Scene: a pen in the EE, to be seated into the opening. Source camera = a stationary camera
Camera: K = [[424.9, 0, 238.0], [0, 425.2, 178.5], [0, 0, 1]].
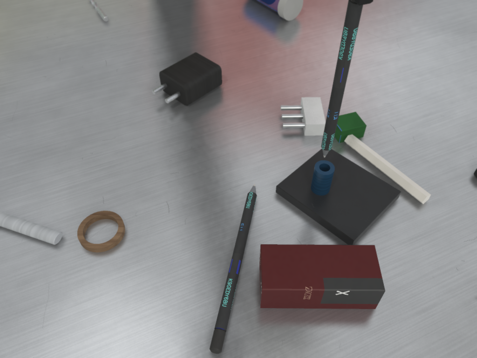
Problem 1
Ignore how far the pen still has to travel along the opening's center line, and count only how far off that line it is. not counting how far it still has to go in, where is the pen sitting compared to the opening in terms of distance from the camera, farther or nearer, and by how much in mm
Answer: farther, 2 mm
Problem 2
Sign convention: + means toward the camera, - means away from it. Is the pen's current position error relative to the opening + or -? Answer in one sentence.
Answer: The error is -.
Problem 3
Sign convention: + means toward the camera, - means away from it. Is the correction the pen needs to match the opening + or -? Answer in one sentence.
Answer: The correction is +.
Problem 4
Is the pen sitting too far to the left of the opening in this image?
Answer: Yes
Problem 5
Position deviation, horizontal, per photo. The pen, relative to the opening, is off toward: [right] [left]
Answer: Left
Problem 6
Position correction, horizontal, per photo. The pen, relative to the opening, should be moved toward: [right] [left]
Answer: Right
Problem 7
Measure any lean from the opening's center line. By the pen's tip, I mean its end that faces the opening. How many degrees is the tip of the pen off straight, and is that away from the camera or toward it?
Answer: 3.9°, away from the camera
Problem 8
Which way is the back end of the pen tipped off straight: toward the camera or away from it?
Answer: The back end is tipped toward the camera.
